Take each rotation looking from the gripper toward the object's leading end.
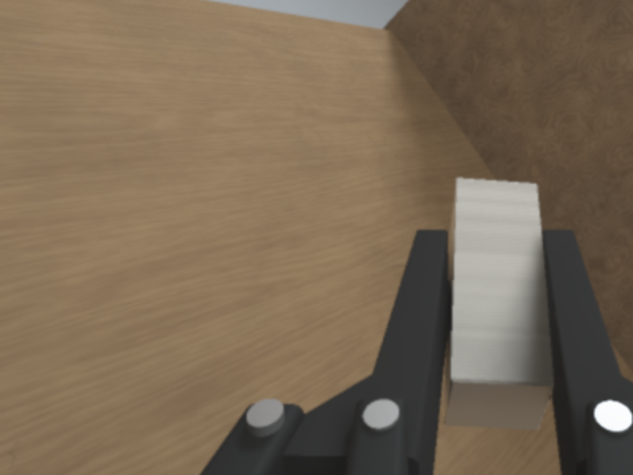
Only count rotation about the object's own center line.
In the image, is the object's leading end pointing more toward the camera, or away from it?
Away
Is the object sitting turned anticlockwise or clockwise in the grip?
Clockwise
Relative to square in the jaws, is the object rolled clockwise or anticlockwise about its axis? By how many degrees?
7 degrees clockwise
